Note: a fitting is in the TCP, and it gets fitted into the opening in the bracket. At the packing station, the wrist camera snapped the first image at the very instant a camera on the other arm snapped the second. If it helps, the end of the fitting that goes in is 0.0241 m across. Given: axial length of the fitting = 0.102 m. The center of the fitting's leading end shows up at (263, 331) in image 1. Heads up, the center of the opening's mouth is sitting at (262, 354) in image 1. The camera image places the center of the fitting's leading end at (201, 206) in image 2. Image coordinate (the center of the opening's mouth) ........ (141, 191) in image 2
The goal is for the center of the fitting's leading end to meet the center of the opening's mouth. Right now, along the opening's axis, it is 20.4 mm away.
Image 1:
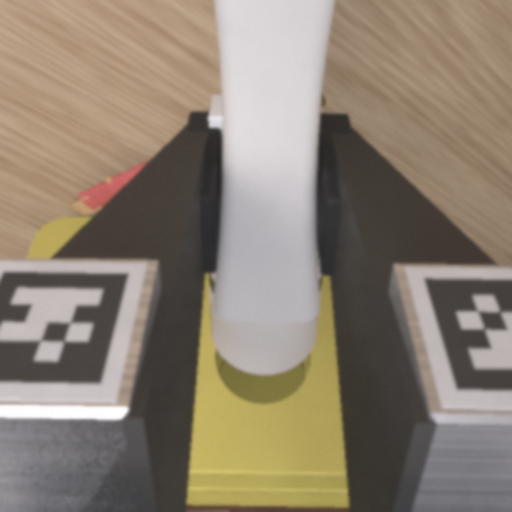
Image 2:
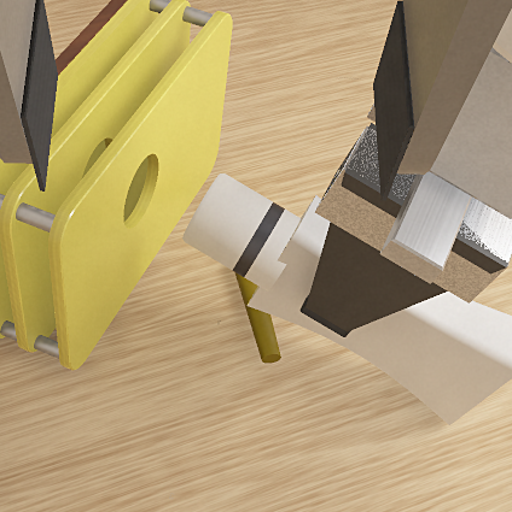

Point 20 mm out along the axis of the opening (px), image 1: (263, 319)
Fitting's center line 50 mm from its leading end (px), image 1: (268, 150)
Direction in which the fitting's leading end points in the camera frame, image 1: [-0.01, 0.84, 0.55]
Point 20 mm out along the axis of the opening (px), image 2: (199, 213)
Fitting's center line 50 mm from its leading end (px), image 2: (342, 289)
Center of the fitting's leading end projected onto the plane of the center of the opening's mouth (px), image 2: (141, 184)
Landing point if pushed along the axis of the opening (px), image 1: (262, 367)

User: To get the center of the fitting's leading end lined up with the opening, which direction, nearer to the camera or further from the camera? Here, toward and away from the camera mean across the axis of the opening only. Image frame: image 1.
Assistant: Further

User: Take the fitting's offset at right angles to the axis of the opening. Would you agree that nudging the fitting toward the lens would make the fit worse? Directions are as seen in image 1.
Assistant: Yes

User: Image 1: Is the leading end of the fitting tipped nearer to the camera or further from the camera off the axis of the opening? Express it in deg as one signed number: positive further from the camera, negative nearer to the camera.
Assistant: -15

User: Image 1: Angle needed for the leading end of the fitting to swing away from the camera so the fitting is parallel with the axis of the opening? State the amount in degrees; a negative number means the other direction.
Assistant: +15
